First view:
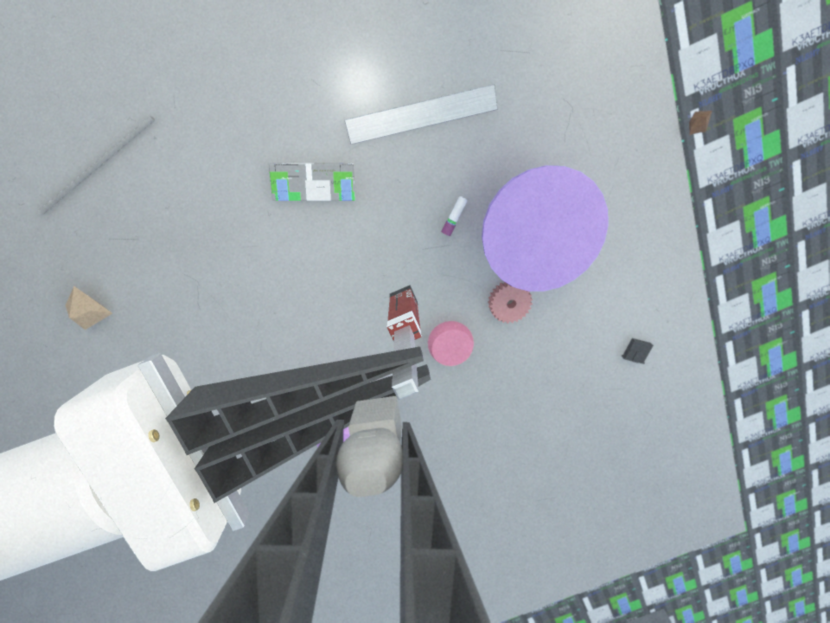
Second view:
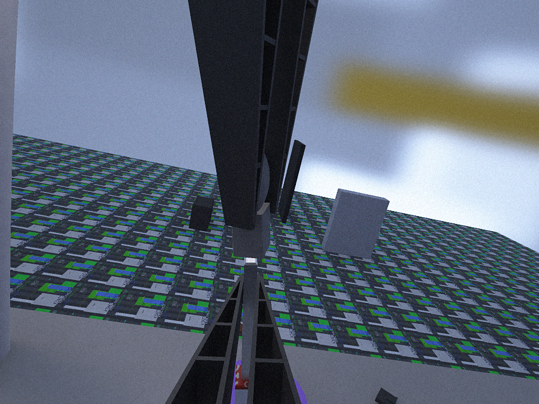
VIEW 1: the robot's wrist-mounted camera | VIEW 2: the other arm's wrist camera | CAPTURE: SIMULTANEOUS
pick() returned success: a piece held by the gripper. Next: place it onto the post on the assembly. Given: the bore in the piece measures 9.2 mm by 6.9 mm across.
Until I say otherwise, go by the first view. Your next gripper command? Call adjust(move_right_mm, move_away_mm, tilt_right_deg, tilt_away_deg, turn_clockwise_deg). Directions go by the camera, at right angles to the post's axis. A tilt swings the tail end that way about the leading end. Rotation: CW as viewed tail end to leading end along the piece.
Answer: adjust(9.5, -5.2, 2, 3, -15)
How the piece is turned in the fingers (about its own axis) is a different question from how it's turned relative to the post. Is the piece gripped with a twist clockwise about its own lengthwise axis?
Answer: no
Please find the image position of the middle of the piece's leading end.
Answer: [379, 414]
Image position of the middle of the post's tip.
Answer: [405, 390]
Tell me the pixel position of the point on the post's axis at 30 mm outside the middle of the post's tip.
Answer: [406, 430]
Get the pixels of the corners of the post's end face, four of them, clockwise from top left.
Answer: [394, 388], [411, 382], [415, 391], [399, 398]
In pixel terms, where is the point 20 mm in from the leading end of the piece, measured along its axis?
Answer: [373, 441]
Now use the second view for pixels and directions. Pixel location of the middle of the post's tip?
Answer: [250, 259]
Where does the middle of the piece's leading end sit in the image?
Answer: [252, 249]
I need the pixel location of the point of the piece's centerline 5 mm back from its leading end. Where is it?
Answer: [252, 239]
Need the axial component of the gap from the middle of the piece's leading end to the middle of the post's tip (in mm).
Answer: 10.2
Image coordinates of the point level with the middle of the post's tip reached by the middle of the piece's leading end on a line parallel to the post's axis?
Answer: [251, 270]
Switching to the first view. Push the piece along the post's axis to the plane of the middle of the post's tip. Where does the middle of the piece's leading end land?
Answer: [380, 401]
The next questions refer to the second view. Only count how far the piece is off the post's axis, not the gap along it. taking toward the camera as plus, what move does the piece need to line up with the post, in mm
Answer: -10.8 mm
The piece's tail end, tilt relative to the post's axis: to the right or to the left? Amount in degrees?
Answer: 3 deg left
